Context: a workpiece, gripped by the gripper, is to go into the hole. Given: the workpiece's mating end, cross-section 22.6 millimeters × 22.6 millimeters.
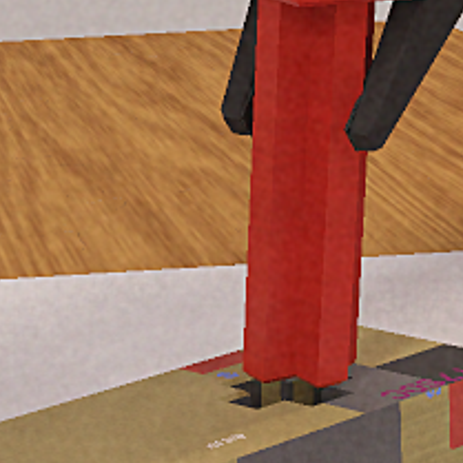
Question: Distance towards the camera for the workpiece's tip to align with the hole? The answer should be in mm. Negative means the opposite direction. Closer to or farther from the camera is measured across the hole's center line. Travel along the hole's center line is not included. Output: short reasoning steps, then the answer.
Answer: Tip at (299, 371), hole at (285, 388)
Gap along the axis ≈ 4.0 mm
Pushed straight in, it lands at (300, 390)
Its miss has a component of 3.0 px towards the camera
Scale that way ≈ 1.4 px/mm
Offset = 3.0 / 1.4 = 2.1 mm
Answer: -2.1

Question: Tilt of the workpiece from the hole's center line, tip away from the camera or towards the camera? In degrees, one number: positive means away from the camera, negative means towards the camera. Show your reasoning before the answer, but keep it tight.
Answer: If it were straight, the workpiece would be seen about 74° from end-on
It's seen about 70° from end-on
Its back end leans 74 - 70 = 4° towards the camera, so its tip points away from the camera
Answer: 4

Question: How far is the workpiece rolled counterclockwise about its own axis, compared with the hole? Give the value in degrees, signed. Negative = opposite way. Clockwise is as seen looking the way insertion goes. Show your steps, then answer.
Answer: Across its tip, its midline runs from (257, 380) to (340, 362)
Matched to the hole, that would run from (262, 382) to (335, 360)
So it's rolled about 10° clockwise
Answer: -10

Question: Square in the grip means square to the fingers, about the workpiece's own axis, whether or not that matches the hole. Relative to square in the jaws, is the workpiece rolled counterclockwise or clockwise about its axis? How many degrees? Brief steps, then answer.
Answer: Across its tip, its midline runs from (257, 380) to (340, 362)
Square in the fingers, that would run from (275, 385) to (322, 357)
So it's rolled about 27° clockwise
Answer: clockwise, 27°

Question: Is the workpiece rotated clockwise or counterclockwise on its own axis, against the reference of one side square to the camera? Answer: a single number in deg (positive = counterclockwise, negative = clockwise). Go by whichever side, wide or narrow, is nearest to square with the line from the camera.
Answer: 36

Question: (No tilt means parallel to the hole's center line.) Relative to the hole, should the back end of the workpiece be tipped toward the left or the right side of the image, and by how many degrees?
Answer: Toward the left side, 5 degrees

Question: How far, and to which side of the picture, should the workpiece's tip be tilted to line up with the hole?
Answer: 5° to the right

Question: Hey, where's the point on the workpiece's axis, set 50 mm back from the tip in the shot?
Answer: (311, 132)

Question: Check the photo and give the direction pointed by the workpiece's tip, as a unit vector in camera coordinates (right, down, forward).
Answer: [-0.09, 0.97, 0.23]

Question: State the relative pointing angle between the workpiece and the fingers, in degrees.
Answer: 46°

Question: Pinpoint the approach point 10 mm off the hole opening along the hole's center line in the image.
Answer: (283, 340)

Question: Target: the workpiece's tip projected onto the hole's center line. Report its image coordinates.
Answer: (285, 369)

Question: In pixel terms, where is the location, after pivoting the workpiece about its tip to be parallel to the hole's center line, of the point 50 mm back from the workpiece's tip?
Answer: (290, 129)

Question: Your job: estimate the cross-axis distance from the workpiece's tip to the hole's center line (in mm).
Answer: 3.6 mm
